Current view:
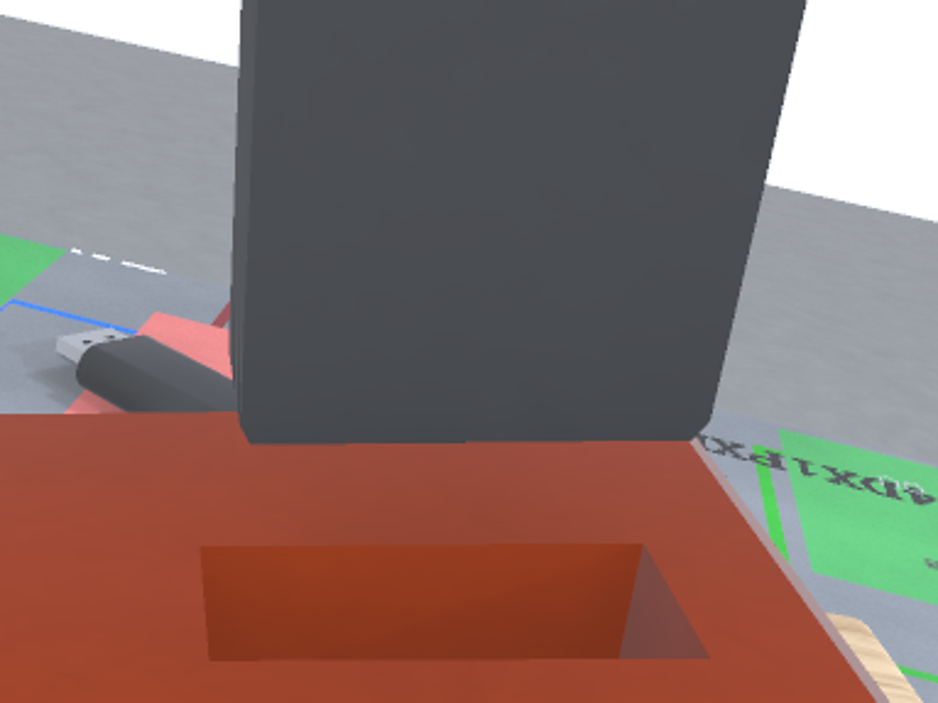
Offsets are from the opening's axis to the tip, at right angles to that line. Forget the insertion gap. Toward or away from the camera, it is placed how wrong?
Too far away from the camera
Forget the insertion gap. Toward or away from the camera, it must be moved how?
Toward the camera
